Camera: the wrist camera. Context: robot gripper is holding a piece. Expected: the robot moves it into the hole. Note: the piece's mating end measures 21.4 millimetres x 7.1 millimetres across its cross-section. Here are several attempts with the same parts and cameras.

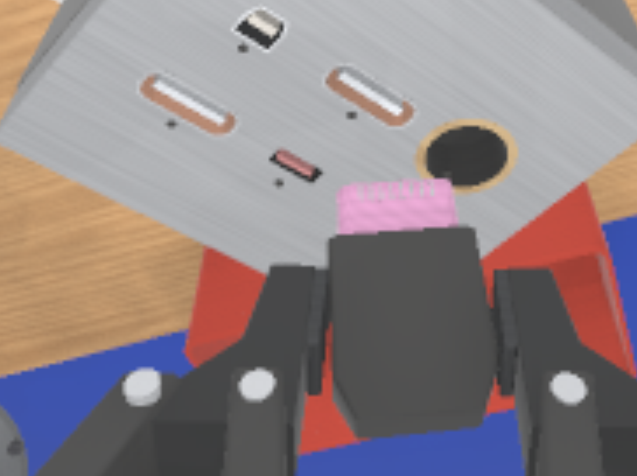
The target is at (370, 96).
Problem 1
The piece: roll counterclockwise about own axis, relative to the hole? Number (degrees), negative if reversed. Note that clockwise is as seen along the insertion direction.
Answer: 40
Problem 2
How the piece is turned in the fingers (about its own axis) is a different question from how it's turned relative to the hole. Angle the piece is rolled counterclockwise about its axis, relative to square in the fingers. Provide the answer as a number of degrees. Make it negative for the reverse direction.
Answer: -1
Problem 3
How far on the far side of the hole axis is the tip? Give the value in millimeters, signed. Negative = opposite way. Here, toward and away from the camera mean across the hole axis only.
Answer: -1.7
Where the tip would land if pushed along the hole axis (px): (388, 89)

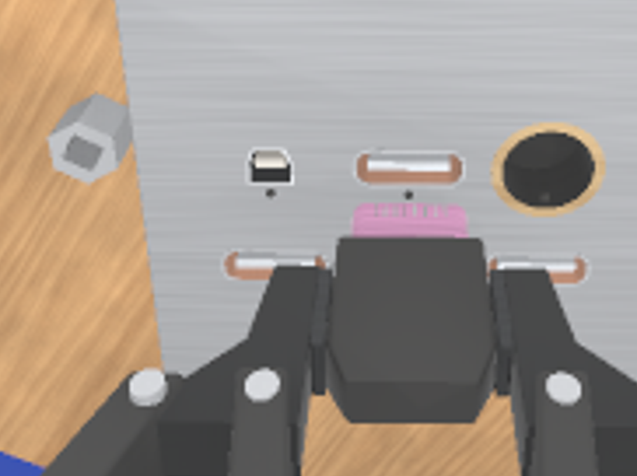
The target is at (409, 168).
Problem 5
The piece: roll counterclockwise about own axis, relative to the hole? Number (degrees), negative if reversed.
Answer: 0
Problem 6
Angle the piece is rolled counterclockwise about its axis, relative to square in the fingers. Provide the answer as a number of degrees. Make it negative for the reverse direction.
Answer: 0
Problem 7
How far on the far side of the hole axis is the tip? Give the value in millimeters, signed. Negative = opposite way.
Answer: 0.0
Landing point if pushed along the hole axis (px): (409, 168)

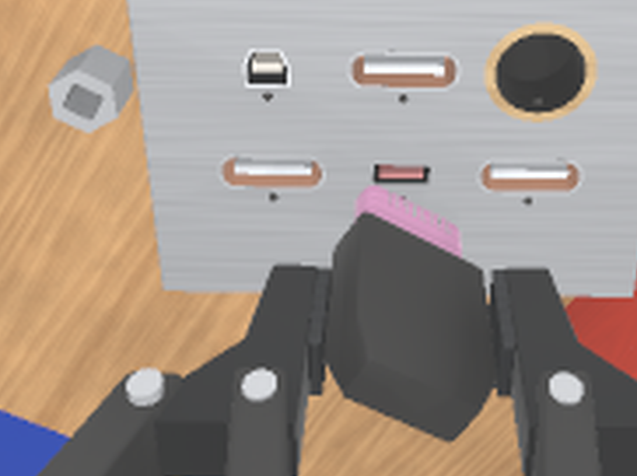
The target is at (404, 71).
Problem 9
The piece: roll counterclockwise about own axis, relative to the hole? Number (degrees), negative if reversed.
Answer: -31
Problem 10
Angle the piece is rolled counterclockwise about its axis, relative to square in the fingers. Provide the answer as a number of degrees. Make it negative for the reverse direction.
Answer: -31
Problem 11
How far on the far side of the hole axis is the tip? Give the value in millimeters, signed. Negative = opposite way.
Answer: 17.2
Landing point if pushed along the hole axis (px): (407, 140)

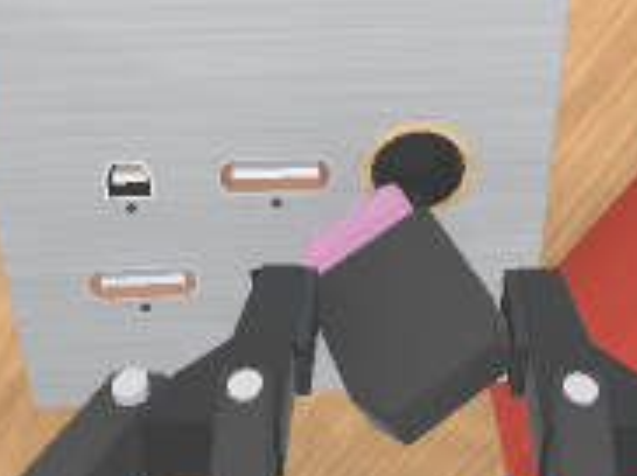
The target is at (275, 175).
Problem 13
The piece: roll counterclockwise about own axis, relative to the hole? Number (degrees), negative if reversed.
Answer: 25
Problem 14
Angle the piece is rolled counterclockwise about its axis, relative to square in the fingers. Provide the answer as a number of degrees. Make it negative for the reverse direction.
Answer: 25
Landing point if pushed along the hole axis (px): (351, 175)

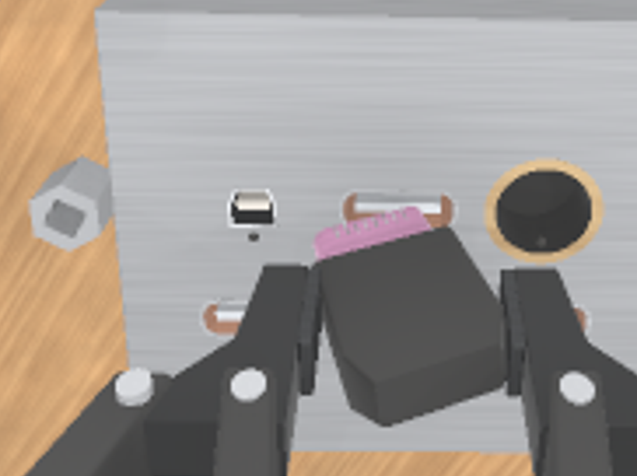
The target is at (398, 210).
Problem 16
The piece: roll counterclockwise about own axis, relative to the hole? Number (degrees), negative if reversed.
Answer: 7
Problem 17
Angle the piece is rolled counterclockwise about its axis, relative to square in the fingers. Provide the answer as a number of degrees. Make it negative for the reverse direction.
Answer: 7
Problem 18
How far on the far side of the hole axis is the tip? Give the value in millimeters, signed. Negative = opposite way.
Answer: 0.2
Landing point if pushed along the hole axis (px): (370, 210)

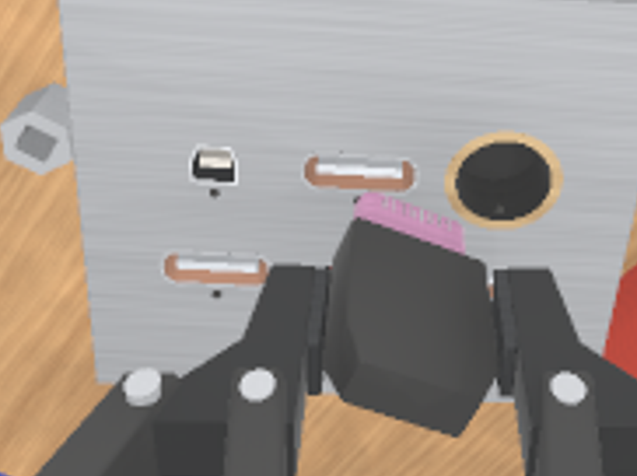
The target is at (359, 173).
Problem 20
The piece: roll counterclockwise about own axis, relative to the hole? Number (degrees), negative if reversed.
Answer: -20
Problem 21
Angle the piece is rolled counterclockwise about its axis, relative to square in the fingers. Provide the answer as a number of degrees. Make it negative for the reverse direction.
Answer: -23
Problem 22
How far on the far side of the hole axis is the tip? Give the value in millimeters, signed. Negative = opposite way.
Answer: 3.0
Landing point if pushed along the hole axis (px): (408, 187)

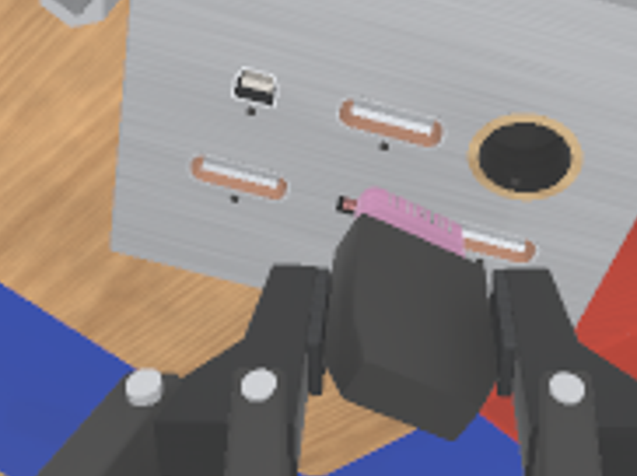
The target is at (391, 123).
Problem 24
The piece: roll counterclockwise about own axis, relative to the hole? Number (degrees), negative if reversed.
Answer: -15
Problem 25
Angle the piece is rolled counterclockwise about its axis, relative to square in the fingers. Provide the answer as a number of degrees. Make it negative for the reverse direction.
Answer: -28
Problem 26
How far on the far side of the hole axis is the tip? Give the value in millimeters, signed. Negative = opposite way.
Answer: 5.4
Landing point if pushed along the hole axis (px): (419, 148)

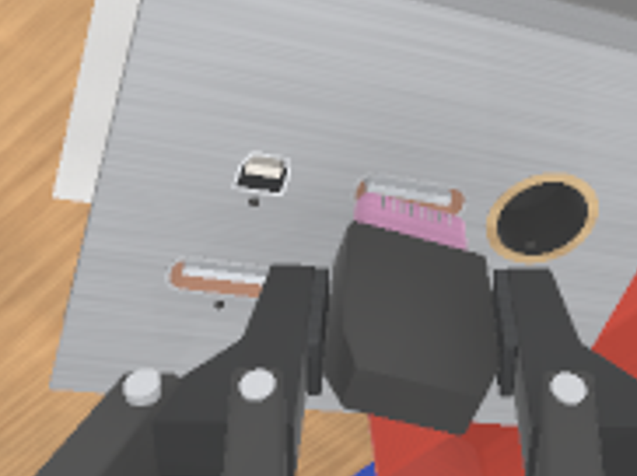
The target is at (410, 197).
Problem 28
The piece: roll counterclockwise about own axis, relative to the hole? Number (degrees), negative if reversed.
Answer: 0
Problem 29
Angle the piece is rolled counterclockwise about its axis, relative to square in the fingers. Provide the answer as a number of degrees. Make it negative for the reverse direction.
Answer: -18
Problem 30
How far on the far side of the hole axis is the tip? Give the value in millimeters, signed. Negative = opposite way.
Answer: 1.6
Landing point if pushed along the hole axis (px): (406, 205)
